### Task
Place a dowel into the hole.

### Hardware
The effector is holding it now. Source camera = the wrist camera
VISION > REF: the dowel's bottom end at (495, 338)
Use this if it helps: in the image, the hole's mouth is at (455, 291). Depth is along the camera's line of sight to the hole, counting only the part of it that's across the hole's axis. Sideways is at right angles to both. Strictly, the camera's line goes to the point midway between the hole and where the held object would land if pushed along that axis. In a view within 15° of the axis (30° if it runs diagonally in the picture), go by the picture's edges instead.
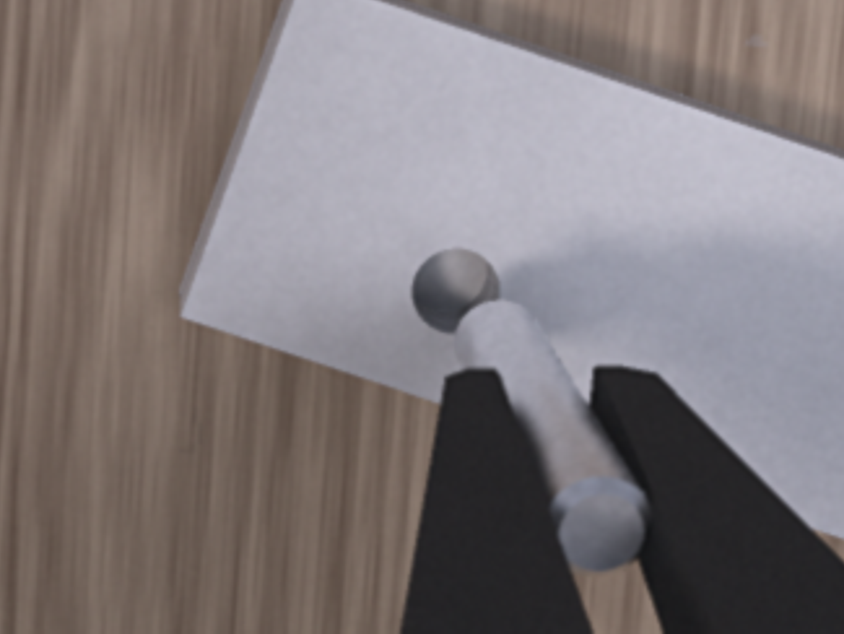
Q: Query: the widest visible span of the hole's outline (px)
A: 89

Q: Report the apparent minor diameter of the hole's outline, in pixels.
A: 85

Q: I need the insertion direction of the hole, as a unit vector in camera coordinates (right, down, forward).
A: [0.02, -0.15, 0.99]

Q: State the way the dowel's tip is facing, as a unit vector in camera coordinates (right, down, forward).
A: [-0.02, -0.22, 0.98]

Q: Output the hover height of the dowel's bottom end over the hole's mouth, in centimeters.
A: 0.7

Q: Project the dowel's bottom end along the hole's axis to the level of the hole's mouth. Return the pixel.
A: (481, 312)

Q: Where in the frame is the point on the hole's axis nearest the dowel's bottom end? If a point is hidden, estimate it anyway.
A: (469, 315)

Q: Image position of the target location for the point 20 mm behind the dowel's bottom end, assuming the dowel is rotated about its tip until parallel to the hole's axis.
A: (546, 428)

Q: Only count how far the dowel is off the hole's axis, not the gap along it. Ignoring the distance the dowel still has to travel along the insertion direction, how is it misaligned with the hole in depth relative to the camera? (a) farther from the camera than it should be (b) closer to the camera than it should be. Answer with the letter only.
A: a

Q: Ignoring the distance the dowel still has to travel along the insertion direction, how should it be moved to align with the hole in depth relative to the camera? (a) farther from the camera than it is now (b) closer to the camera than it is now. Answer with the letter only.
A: b

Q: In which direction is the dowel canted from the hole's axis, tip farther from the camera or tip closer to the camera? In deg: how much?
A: 5 degrees closer

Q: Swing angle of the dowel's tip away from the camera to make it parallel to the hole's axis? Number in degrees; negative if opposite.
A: 5
